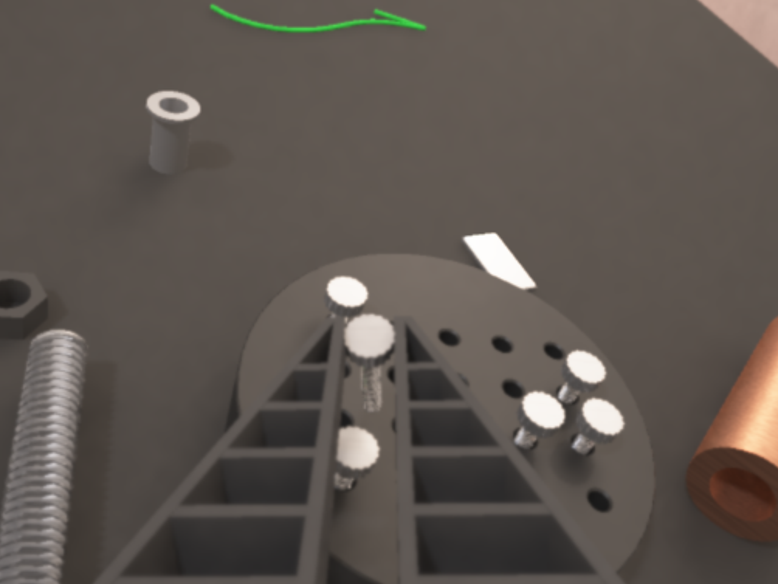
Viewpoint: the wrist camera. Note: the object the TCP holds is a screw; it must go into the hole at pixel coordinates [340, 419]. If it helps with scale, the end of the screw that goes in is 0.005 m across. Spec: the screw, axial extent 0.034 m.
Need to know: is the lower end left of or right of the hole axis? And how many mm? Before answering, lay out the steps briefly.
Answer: Lower end at (372, 404), hole at (340, 419)
Gap along the axis ≈ 7.2 mm
Pushed straight in, it lands at (366, 420)
Its miss has a component of 24.1 px right
Scale that way ≈ 3.68 px/mm
Offset = 24.1 / 3.68 = 6.5 mm
Final answer: 6.5 mm right
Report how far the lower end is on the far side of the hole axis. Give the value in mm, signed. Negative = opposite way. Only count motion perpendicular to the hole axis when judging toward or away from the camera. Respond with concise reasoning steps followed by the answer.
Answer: Lower end at (372, 404), hole at (340, 419)
Gap along the axis ≈ 7.2 mm
Pushed straight in, it lands at (366, 420)
Its miss has a component of 8.4 px farther from the camera
Scale that way ≈ 2.93 px/mm
Offset = 8.4 / 2.93 = 2.9 mm
Final answer: 2.9
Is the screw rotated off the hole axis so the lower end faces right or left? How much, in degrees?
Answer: 12° right
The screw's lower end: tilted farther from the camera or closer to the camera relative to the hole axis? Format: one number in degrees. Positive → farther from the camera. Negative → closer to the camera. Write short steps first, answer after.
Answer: Lower end at (372, 404)
30 mm back along its center line: (369, 344)
If it were straight, that would be at (402, 329)
The difference has a component of 21.3 px closer to the camera
At about 2.95 px/mm, that's 21.3 / 2.95 = 7.2 mm
Its rear end leans asin(7.2 / 30) = 14° that way, so its lower end points farther from the camera
Final answer: 14
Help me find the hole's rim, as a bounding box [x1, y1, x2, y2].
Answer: [329, 410, 352, 429]
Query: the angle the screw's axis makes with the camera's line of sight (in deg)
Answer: 28
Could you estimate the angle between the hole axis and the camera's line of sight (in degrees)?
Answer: 38
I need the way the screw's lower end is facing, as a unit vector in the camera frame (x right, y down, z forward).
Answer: [0.01, 0.63, 0.78]
